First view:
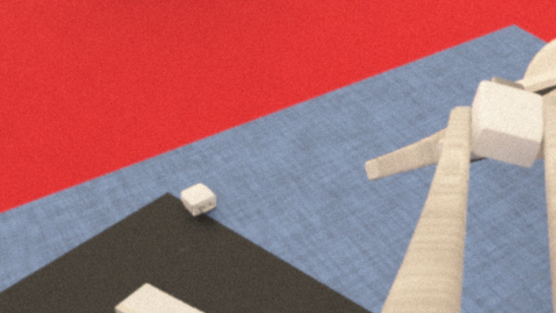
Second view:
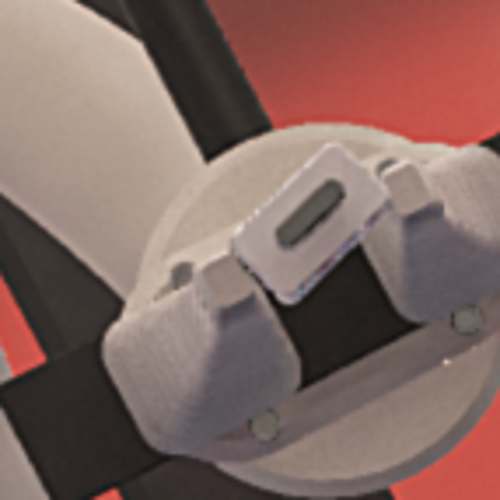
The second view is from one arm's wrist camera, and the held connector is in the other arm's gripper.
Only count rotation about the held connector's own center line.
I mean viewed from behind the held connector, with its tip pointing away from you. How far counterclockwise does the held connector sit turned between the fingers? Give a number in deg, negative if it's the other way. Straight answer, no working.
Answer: -18
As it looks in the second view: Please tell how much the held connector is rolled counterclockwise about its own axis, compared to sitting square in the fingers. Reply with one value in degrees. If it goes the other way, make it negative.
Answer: 18
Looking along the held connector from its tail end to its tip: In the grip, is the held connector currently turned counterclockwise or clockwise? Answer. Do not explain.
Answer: Clockwise
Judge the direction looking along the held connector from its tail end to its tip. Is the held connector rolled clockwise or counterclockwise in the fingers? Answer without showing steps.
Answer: Clockwise
